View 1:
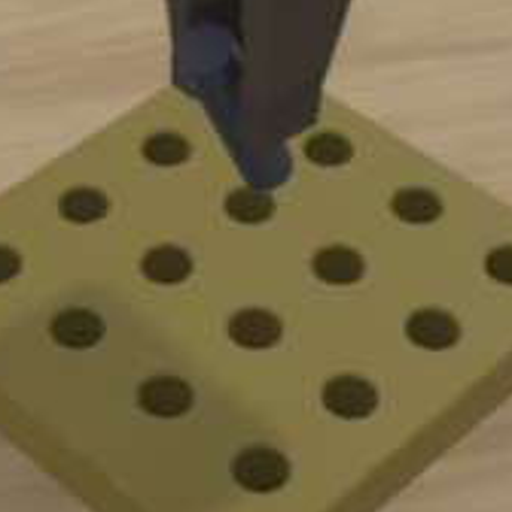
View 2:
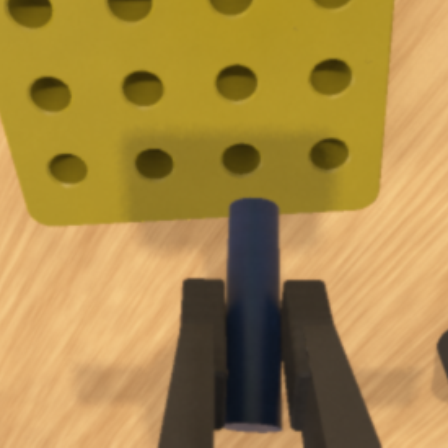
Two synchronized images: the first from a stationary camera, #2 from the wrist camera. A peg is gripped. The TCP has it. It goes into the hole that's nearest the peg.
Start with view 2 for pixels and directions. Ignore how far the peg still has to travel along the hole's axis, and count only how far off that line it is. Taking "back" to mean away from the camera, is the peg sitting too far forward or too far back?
too far back
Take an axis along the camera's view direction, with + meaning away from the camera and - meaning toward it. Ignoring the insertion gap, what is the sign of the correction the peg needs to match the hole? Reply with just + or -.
-
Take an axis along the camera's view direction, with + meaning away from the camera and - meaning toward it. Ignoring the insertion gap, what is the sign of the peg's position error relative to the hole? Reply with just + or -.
+
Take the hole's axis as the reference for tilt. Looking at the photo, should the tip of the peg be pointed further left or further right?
It should be pointed further left.
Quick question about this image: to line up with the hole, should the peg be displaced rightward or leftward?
It should be displaced leftward.
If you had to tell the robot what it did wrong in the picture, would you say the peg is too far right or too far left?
I'd say it's too far right.
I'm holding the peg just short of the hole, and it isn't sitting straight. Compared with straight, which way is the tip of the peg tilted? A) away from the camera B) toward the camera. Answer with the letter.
B
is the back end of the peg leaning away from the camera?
yes
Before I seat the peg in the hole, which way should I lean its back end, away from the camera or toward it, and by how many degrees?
Toward the camera, by 23 degrees.
